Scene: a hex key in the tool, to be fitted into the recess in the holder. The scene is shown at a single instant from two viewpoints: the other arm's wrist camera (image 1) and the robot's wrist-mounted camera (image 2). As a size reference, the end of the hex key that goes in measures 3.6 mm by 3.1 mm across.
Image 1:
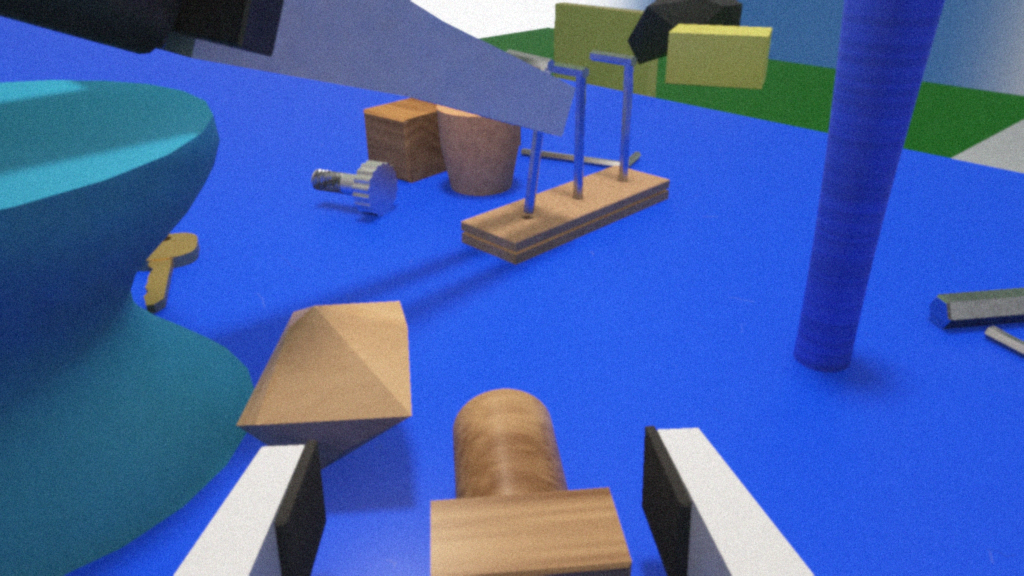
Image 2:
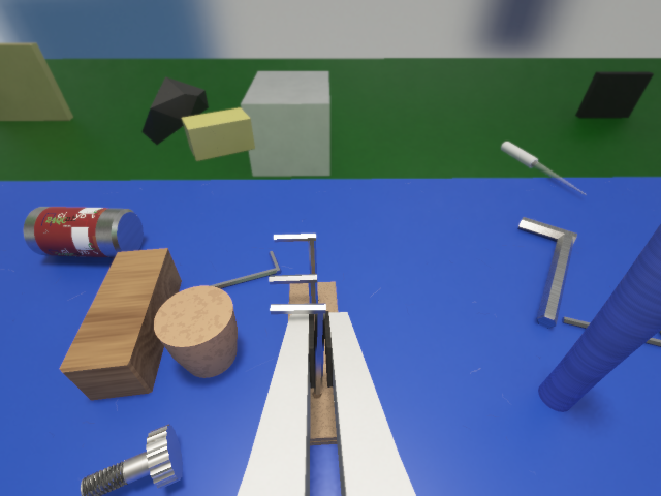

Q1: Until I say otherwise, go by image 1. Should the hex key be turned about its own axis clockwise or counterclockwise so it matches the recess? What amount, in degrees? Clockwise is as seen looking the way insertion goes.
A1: Unclear from this view: somewhere between 4° clockwise and 25° counterclockwise. A closer look or another angle would help.

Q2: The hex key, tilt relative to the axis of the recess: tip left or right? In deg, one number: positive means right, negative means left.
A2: -7

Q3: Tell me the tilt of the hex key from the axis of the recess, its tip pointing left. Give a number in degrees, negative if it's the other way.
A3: 7

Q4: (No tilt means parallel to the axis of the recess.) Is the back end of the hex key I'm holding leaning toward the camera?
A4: No.
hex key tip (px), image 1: (528, 212)
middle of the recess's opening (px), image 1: (527, 217)
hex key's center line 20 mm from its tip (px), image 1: (535, 152)
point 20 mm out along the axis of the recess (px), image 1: (527, 158)
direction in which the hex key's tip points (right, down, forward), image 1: [-0.11, 0.91, 0.41]
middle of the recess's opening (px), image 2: (317, 393)
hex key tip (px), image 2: (318, 391)
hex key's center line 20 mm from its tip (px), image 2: (318, 360)
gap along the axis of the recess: 1.7 mm
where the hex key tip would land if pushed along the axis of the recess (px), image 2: (318, 393)
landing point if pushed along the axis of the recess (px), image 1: (528, 217)

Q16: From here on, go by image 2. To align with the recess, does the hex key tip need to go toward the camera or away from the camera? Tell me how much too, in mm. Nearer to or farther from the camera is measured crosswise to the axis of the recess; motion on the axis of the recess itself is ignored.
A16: 0.2 mm toward
